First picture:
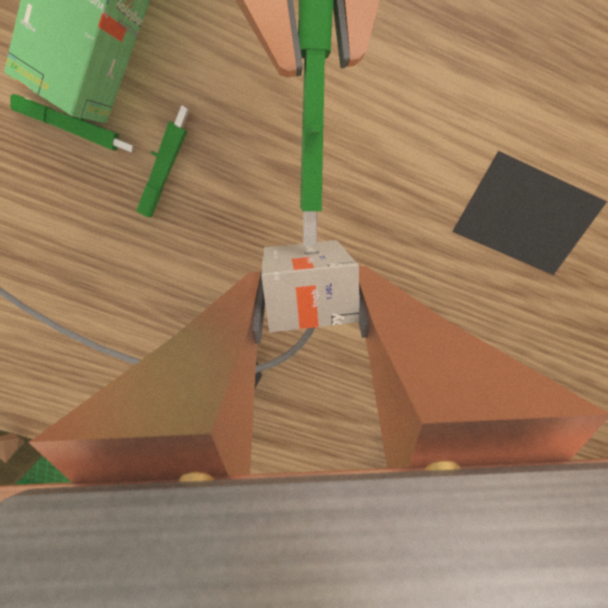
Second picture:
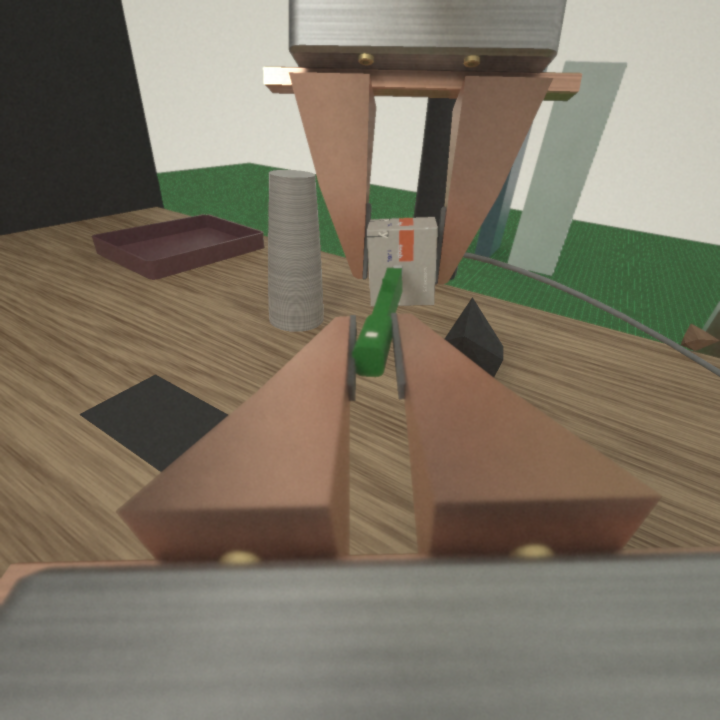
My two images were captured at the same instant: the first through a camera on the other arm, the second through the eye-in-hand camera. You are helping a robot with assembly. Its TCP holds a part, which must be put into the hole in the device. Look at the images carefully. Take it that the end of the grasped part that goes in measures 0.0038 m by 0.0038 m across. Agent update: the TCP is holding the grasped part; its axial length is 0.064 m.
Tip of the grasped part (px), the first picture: [309, 244]
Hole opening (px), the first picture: [311, 252]
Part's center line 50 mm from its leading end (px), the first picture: [314, 34]
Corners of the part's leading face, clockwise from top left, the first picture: [302, 243], [315, 243], [316, 246], [303, 246]
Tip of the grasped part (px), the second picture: [397, 270]
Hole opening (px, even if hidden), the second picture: [396, 273]
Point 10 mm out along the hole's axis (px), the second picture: [395, 282]
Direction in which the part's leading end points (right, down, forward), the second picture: [0.19, -0.53, 0.82]
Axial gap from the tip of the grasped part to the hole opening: 3 mm
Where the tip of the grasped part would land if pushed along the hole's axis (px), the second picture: [397, 267]
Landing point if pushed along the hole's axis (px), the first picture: [310, 254]

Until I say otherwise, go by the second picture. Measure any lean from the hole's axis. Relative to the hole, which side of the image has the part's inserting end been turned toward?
Right

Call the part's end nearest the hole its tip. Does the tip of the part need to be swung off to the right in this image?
No.

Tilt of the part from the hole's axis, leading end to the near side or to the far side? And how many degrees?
0°

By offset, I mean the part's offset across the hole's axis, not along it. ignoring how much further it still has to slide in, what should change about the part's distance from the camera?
make it farther

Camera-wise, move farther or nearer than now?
Farther

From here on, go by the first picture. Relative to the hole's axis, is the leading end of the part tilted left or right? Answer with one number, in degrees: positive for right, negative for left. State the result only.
-6

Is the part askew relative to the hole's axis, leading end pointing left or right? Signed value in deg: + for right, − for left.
-6
